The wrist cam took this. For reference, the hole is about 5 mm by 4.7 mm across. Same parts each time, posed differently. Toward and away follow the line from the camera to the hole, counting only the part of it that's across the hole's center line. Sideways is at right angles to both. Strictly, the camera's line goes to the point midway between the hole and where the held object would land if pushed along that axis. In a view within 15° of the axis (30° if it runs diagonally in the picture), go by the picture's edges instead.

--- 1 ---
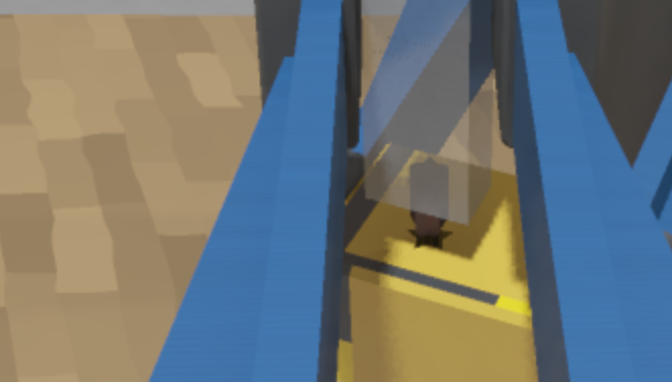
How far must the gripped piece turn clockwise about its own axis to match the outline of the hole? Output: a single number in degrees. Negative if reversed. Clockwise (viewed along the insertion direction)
0
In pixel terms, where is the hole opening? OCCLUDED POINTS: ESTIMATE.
(429, 236)
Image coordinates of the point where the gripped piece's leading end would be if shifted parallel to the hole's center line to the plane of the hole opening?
(428, 236)
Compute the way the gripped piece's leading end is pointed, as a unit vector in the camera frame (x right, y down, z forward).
[0.01, 0.87, 0.50]

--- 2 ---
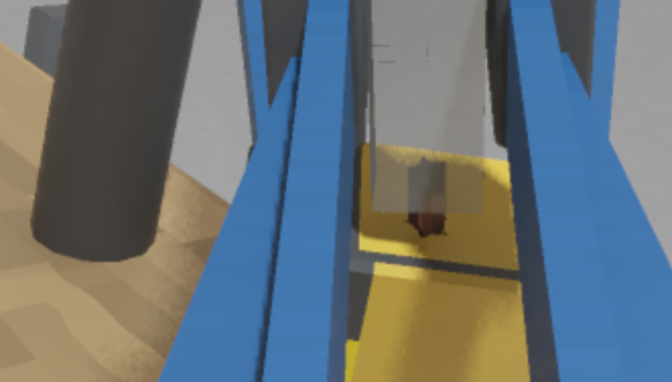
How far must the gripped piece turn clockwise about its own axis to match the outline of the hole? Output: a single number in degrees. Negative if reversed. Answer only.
-3
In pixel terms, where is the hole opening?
(427, 224)
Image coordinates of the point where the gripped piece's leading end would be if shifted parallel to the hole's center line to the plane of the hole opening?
(427, 234)
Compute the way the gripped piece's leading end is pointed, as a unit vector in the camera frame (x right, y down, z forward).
[0.01, 0.87, 0.50]

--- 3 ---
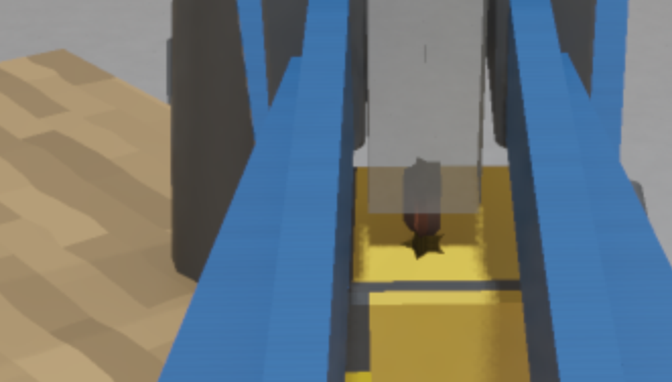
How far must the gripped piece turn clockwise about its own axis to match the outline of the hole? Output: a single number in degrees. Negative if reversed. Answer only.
0
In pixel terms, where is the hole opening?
(424, 244)
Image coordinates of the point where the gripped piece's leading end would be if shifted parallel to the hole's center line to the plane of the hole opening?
(423, 234)
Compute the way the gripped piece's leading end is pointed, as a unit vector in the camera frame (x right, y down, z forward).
[-0.01, 0.87, 0.49]

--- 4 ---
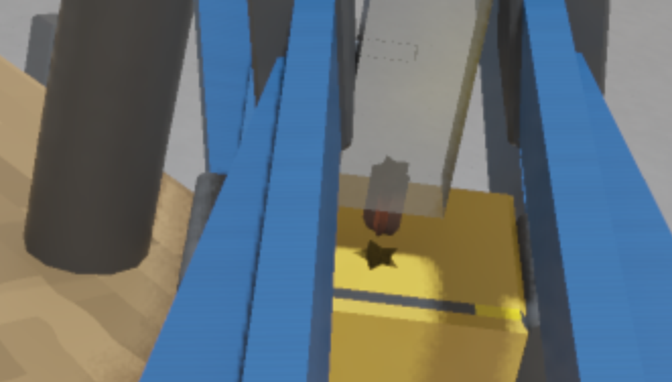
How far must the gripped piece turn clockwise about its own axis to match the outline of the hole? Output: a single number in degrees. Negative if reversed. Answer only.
1
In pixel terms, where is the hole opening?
(377, 255)
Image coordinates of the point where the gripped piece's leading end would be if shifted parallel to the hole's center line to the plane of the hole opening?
(378, 242)
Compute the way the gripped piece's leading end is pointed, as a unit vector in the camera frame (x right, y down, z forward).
[-0.17, 0.86, 0.47]

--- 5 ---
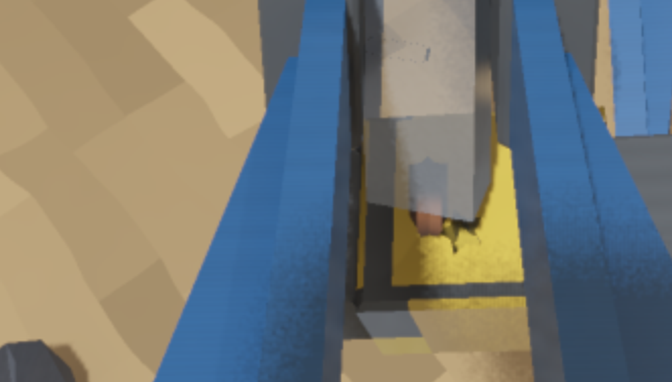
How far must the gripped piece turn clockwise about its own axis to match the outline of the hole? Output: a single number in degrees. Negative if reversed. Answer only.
-13
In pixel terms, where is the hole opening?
(461, 231)
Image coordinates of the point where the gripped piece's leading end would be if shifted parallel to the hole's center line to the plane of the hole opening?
(430, 233)
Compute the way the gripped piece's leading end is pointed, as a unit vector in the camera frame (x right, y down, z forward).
[0.01, 0.87, 0.50]

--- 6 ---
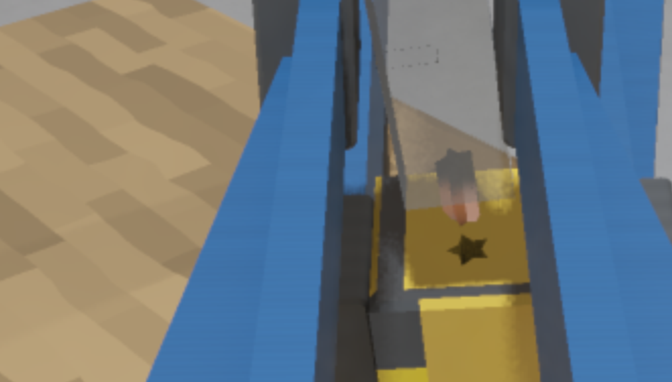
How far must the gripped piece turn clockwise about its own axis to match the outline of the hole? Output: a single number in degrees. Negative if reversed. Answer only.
1
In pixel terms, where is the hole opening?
(469, 249)
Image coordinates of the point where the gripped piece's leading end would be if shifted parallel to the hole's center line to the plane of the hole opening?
(470, 288)
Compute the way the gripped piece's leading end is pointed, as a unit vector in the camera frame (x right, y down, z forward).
[0.14, 0.82, 0.55]
